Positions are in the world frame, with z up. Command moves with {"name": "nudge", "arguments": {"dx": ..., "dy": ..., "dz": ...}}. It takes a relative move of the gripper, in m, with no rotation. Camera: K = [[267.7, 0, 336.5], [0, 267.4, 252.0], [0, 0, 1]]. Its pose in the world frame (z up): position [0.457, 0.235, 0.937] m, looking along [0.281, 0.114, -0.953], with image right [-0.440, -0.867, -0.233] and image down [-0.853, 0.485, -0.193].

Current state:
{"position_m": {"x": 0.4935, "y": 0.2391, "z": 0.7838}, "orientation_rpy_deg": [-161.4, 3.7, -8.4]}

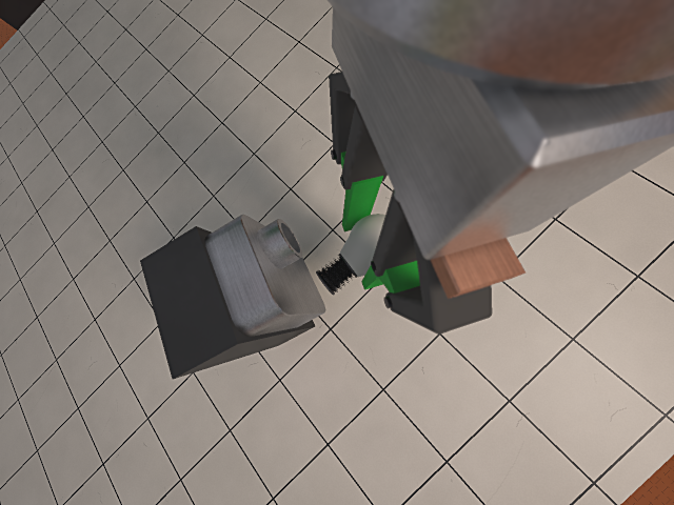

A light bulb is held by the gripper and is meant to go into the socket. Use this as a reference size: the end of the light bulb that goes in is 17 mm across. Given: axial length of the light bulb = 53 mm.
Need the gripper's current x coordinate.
0.4935
